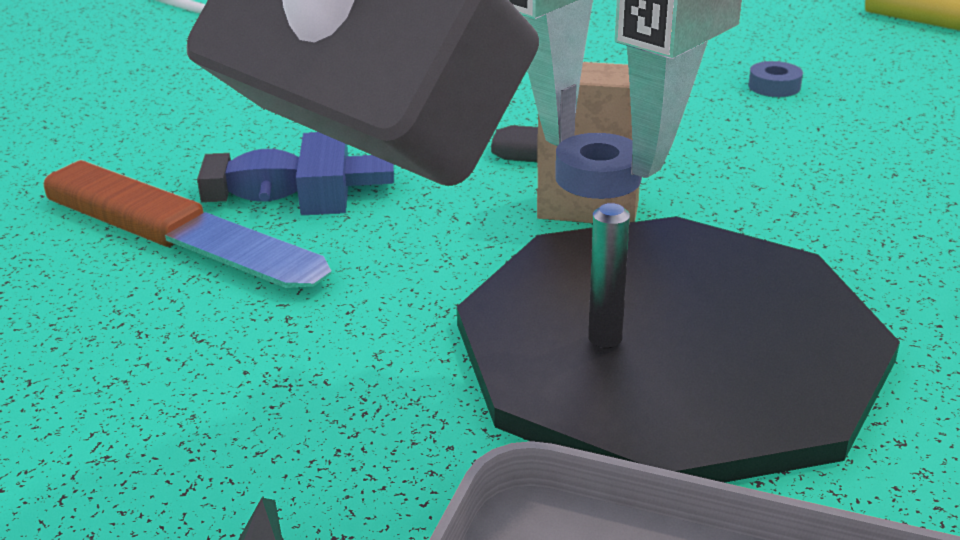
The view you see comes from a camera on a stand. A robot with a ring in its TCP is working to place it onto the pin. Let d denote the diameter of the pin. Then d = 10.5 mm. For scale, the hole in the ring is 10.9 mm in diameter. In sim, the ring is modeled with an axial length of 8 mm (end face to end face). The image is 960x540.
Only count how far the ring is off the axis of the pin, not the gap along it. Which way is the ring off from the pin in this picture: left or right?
left
